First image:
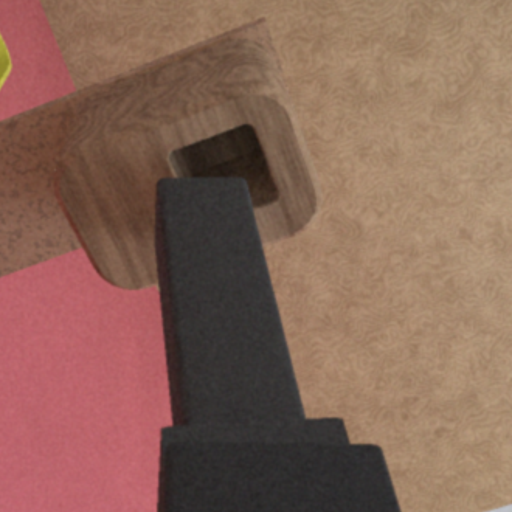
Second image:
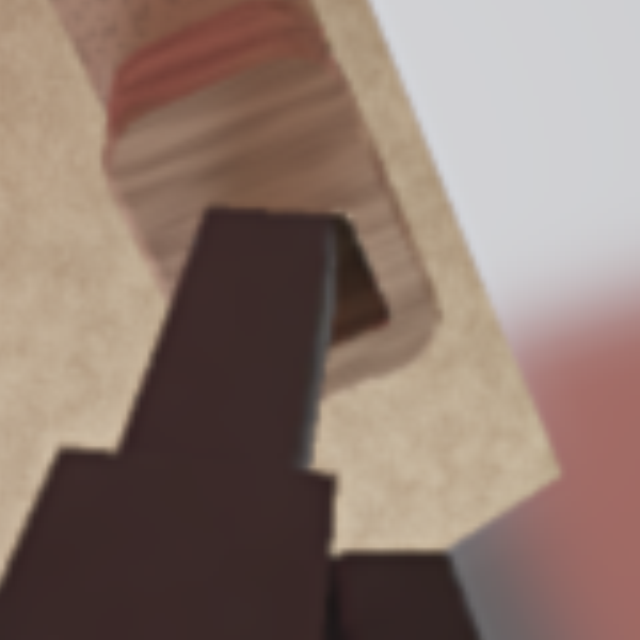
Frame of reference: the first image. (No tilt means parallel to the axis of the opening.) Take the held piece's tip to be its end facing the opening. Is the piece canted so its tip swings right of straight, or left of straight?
Left
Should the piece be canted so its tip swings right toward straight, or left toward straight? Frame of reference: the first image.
Right
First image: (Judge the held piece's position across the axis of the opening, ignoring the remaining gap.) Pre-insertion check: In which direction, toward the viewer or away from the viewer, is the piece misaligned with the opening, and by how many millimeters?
Away from the viewer, 5.3 mm
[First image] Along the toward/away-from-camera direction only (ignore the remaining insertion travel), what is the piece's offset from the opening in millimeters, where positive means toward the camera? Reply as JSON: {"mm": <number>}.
{"mm": -5.3}
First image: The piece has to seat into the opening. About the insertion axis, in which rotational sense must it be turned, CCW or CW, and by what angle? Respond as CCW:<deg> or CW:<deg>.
CCW:24
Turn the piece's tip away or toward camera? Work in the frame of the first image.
away
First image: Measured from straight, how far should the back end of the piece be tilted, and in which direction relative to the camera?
11°, toward the camera
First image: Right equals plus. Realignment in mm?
5.7 mm
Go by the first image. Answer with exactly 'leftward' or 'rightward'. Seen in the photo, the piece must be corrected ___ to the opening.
rightward
